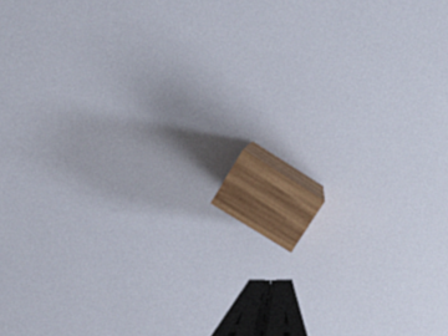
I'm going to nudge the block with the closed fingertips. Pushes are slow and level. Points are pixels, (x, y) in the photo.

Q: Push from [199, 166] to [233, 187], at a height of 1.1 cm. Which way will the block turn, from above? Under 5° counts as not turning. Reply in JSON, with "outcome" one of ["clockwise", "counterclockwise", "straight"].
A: {"outcome": "counterclockwise"}
